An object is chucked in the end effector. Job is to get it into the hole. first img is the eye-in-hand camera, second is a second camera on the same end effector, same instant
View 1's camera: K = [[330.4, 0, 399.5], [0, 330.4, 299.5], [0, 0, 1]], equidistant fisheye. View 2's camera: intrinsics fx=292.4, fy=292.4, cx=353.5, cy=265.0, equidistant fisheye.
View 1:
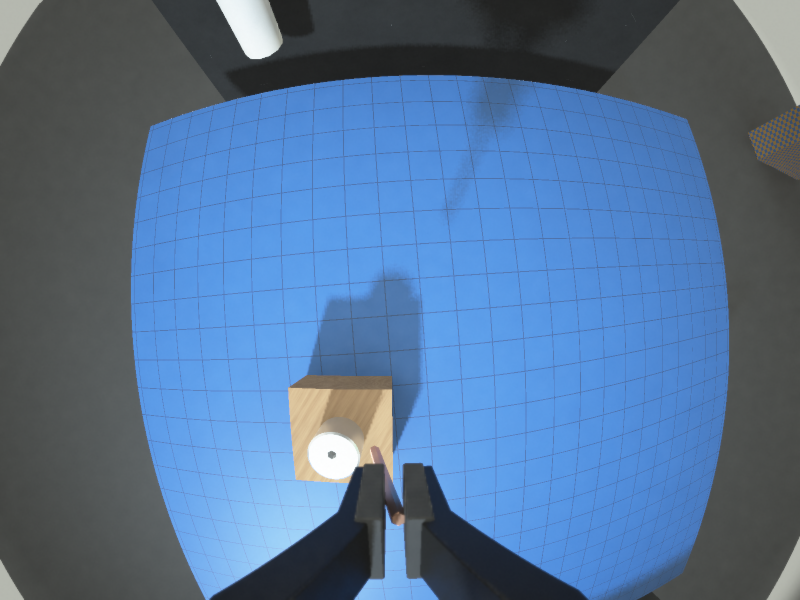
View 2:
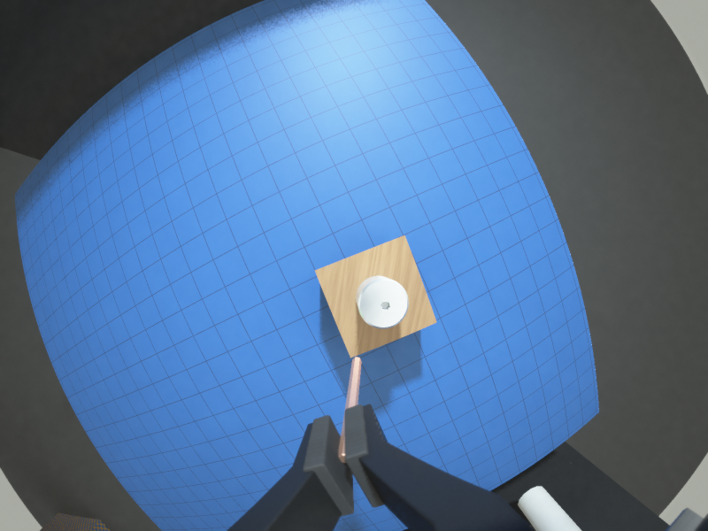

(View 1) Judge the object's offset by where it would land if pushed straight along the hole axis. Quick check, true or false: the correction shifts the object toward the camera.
False
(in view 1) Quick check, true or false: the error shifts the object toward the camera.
True
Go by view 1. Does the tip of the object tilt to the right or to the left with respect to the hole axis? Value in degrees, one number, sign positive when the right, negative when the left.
-6
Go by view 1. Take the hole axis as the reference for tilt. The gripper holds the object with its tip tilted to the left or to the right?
The tip is tilted to the left.
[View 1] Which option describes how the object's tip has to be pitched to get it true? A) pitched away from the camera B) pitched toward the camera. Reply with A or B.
B
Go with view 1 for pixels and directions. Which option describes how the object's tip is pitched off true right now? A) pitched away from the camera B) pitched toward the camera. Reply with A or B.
A
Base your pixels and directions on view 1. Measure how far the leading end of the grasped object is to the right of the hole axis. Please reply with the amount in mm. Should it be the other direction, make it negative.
+22.0
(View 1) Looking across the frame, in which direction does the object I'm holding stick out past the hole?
To the right.
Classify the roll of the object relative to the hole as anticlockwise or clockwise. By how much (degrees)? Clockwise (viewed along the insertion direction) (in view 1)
Unclear from this view: somewhere between 24 degrees clockwise and 6 degrees anticlockwise. A closer look or another angle would help.
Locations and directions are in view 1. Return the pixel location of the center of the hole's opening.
(331, 455)
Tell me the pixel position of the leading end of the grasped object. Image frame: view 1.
(374, 449)
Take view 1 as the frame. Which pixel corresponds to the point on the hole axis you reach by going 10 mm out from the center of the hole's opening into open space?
(328, 461)
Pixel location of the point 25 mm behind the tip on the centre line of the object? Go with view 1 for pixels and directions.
(379, 466)
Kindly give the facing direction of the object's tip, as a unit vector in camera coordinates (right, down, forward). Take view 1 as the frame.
[-0.17, 0.15, 0.97]
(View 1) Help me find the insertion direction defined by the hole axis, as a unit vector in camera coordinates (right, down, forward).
[-0.02, 0.05, 1.00]
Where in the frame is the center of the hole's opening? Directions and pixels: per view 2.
(385, 305)
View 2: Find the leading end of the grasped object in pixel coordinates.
(356, 360)
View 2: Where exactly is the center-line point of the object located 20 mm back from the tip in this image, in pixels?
(354, 378)
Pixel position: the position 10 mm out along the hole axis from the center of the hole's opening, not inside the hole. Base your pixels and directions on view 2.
(388, 308)
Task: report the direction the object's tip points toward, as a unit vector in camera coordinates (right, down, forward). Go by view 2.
[0.06, -0.16, 0.98]
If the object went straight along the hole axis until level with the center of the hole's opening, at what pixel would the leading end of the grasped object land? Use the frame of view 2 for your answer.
(354, 345)
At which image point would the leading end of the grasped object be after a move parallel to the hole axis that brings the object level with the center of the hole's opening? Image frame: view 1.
(376, 430)
